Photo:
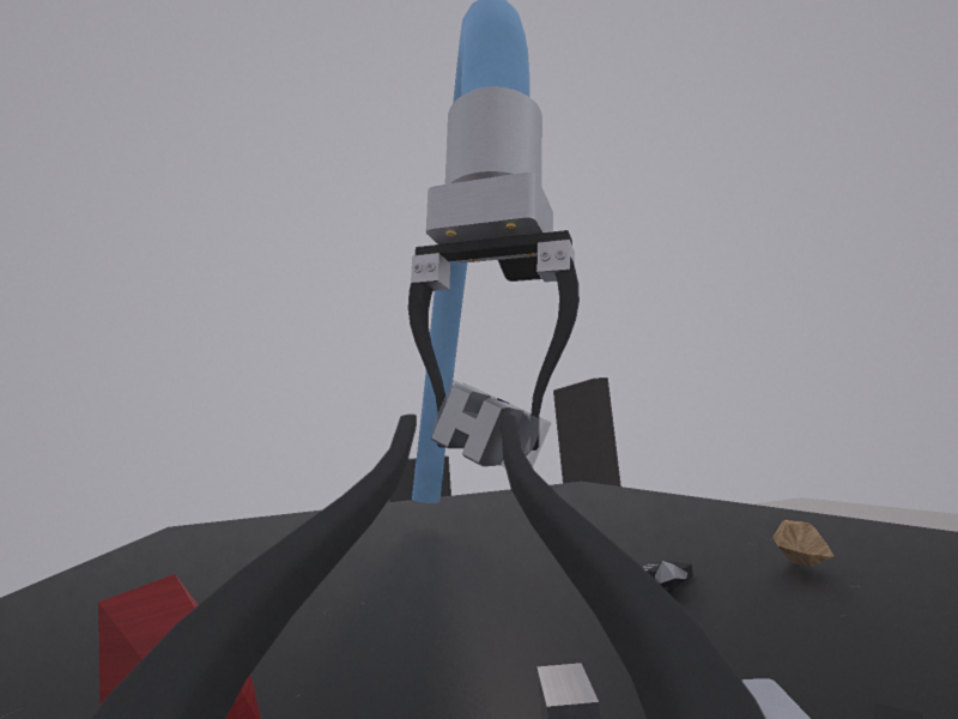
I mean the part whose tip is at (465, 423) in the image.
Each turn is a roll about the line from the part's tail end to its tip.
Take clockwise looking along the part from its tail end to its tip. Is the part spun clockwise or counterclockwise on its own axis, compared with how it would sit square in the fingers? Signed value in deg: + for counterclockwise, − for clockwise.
23
